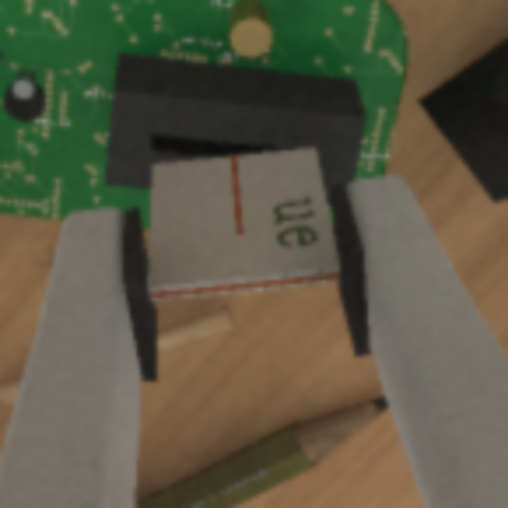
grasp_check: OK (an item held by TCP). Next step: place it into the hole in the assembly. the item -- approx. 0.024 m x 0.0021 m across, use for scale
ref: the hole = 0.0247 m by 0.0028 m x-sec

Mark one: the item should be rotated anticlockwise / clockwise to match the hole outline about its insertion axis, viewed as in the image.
clockwise
